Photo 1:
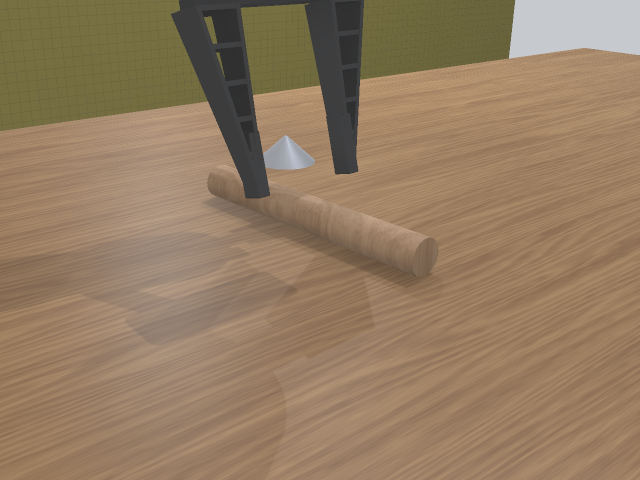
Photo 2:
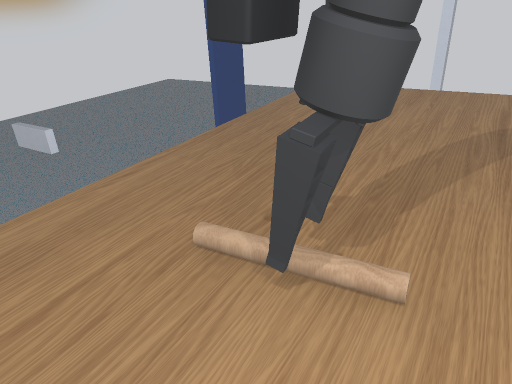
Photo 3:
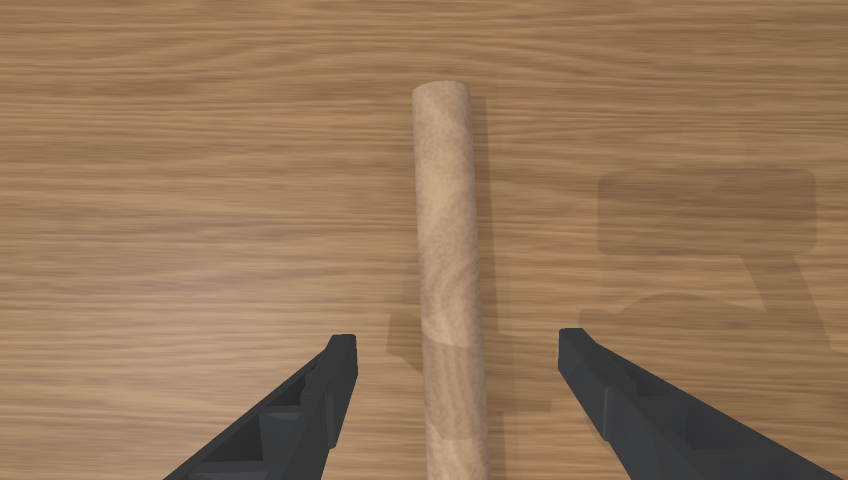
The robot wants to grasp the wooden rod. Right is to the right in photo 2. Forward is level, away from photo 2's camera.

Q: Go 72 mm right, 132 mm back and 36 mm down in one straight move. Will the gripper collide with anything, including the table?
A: Yes.
